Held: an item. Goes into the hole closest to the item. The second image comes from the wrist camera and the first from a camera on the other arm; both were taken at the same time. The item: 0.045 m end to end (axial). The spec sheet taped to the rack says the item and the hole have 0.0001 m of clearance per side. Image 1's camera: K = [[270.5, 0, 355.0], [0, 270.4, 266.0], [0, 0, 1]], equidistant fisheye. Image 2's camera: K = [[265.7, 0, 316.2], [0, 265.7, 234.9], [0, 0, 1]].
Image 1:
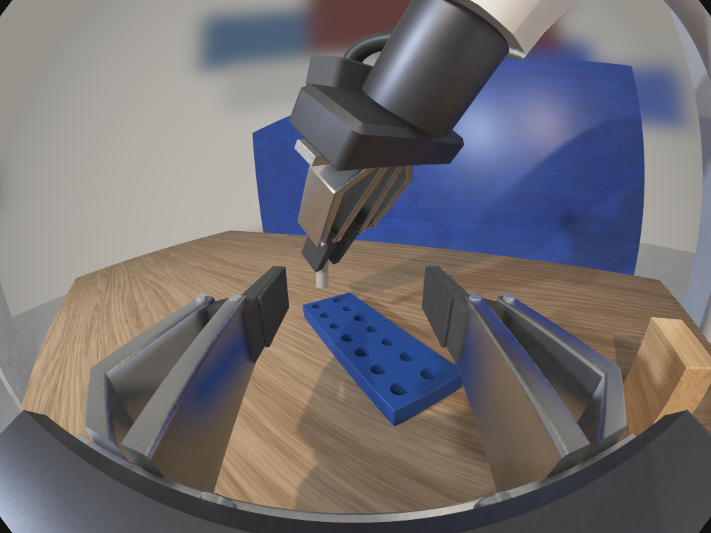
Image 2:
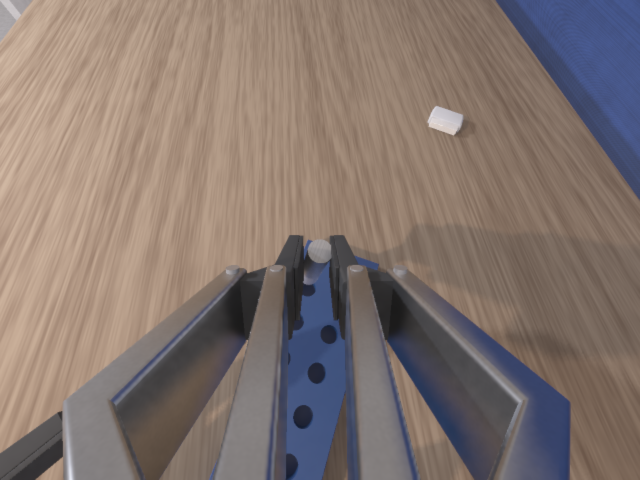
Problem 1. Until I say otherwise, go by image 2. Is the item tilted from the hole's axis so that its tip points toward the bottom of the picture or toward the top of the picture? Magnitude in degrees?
up, 3°
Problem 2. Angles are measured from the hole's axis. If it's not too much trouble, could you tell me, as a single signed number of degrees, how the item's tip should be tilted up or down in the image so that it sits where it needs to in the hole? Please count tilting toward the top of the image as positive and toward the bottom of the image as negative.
-3°
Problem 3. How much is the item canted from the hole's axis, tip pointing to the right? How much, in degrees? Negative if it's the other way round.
-6
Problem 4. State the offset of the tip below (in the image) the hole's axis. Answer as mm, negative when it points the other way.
+0.1
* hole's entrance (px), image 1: (326, 314)
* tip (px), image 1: (322, 285)
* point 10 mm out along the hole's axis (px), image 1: (324, 305)
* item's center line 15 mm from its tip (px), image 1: (322, 270)
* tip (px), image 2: (308, 275)
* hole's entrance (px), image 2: (307, 288)
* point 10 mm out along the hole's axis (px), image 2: (308, 284)
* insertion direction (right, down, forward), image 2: [-0.05, 0.44, 0.90]
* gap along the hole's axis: 30.8 mm
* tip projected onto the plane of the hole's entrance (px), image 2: (307, 288)
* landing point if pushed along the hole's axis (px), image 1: (326, 314)
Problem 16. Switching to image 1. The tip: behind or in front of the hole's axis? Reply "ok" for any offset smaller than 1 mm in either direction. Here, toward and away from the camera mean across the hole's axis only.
ok
